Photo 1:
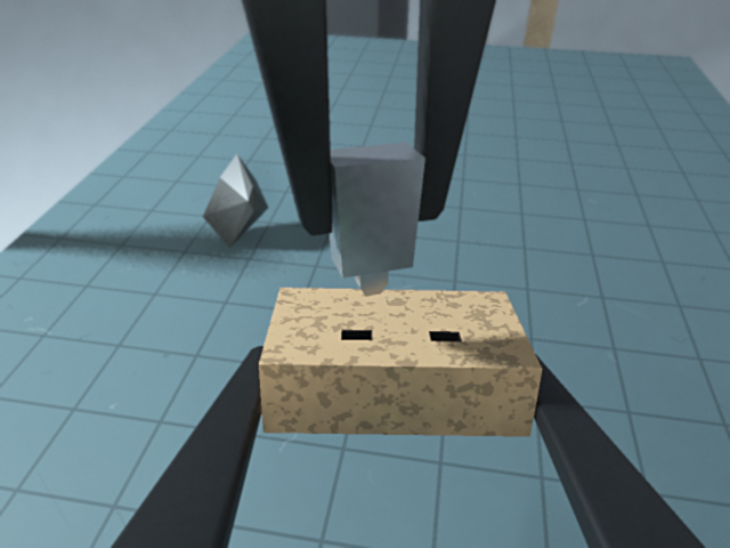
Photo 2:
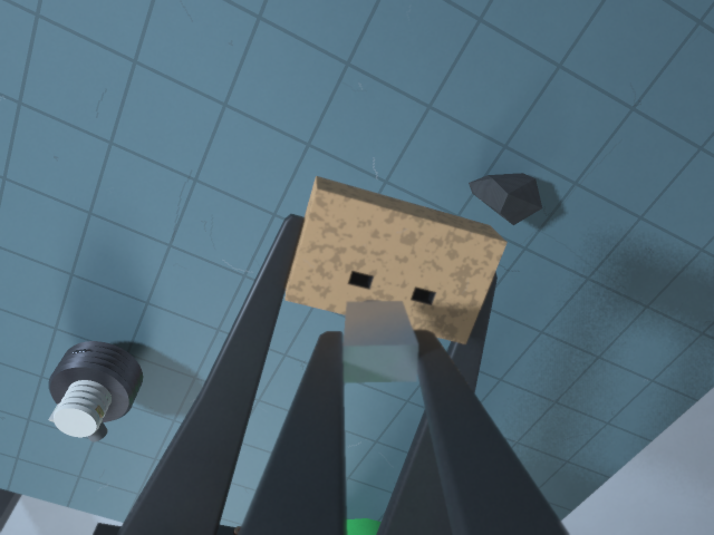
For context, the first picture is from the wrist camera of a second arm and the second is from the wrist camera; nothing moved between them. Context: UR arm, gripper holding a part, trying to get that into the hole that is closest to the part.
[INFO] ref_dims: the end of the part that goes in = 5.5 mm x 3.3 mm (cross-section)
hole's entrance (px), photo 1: x=356, y=334
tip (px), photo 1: x=371, y=292
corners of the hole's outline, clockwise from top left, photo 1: x=342, y=329, x=371, y=330, x=371, y=340, x=341, y=339
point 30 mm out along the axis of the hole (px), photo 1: x=359, y=190
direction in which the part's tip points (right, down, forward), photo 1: [0.00, 0.87, 0.49]
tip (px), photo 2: x=372, y=303
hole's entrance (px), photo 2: x=360, y=280
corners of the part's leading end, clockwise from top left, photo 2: x=366, y=299, x=378, y=299, x=378, y=306, x=366, y=306
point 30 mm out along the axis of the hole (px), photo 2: x=372, y=331
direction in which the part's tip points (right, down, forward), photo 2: [-0.04, -0.41, 0.91]
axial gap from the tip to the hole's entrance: 10.3 mm
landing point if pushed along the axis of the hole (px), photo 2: x=368, y=287
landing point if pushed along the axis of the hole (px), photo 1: x=370, y=338

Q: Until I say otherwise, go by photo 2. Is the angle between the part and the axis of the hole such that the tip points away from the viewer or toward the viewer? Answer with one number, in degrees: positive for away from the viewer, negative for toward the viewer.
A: -3

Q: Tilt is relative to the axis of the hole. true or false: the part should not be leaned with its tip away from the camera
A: false

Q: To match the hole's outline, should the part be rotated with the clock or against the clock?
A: with

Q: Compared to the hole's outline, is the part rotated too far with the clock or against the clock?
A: against

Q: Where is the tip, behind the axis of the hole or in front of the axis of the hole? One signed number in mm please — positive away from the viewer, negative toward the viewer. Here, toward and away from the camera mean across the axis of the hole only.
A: 2.6

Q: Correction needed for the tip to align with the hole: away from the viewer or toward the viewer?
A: toward

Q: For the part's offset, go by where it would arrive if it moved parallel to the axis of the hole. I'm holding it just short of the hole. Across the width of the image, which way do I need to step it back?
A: To the left.

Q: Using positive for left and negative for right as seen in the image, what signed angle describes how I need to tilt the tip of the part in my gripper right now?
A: 3°

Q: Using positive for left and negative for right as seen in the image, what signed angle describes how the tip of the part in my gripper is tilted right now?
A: -3°
